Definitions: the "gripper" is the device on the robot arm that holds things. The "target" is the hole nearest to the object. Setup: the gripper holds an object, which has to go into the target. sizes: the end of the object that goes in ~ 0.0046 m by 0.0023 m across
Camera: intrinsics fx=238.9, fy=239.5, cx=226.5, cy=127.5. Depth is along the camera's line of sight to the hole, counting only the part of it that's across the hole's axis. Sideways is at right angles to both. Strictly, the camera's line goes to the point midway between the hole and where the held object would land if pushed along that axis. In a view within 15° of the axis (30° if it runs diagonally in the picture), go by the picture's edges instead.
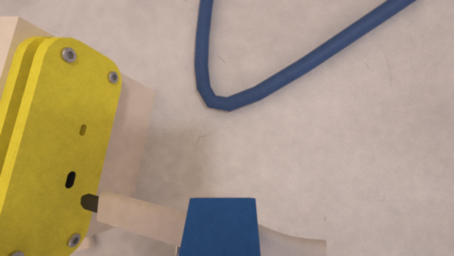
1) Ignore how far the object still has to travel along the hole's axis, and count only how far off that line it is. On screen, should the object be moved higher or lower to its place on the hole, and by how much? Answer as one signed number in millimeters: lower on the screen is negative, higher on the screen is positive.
+4.4 mm

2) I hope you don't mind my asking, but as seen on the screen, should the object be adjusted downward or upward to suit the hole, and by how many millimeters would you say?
Upward, 4.4 mm

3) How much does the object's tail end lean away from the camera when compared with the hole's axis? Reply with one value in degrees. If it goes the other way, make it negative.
-2

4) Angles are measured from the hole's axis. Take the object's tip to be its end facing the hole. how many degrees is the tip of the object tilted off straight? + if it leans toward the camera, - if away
-2°

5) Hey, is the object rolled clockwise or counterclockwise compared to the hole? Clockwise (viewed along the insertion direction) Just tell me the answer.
counterclockwise

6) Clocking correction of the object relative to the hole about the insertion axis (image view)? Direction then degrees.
CW 9 deg

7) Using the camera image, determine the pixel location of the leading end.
(82, 200)

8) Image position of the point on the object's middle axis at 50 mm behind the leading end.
(250, 249)

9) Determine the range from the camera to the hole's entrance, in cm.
8.7 cm

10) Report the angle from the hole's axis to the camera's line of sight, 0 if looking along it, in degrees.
44°

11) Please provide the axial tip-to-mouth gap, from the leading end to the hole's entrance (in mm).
6.4 mm

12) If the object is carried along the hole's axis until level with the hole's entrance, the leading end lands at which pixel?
(66, 195)

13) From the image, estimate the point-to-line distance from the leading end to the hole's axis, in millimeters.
4.6 mm
